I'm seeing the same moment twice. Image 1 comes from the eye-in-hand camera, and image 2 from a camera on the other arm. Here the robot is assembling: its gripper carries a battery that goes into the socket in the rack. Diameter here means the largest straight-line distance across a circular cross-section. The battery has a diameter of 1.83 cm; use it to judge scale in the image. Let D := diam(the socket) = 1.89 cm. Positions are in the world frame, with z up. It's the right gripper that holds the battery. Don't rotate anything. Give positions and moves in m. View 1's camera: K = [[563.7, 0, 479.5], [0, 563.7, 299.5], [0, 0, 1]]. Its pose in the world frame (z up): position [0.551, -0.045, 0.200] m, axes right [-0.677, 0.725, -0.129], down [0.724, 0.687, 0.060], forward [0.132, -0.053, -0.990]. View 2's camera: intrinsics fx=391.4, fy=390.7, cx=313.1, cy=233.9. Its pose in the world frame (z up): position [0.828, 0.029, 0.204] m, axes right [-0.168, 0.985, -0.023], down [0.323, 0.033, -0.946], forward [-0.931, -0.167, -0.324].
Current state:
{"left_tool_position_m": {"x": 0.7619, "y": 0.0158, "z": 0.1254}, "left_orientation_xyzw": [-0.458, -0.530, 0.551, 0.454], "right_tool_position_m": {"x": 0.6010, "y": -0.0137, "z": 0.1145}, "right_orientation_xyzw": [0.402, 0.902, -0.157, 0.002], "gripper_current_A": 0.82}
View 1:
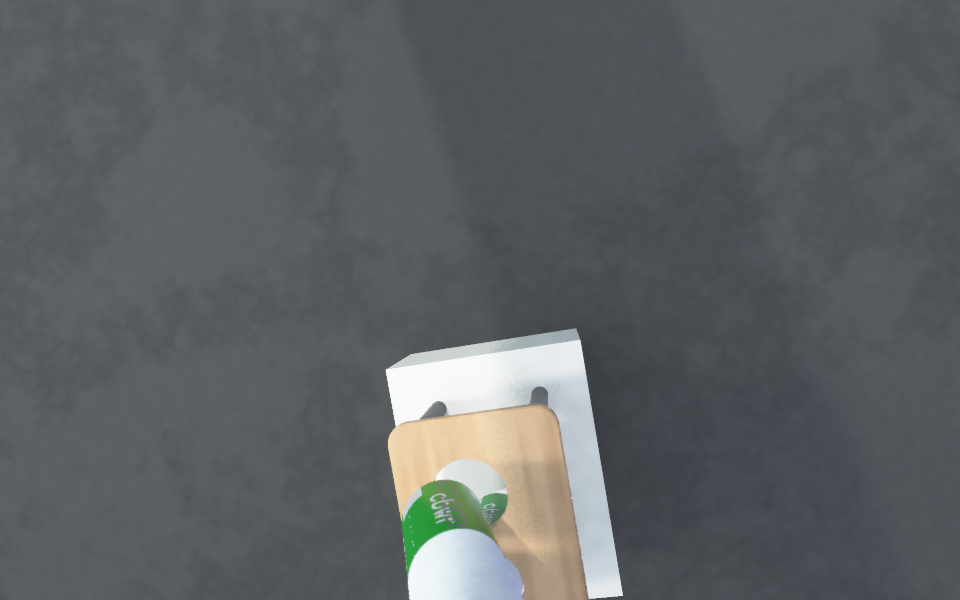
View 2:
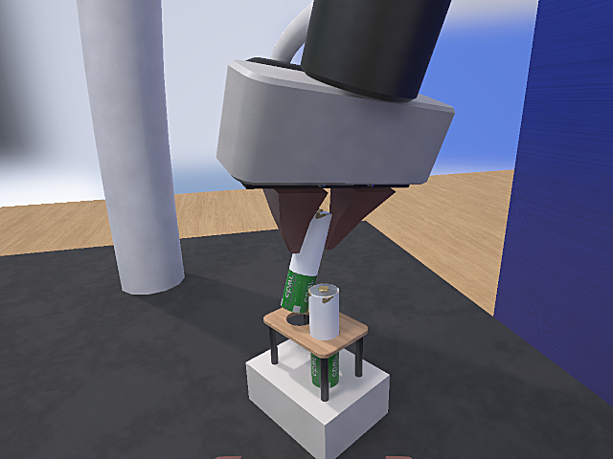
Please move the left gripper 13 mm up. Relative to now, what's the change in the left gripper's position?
{"x": 0.0000, "y": 0.0000, "z": 0.0130}
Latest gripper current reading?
0.82 A
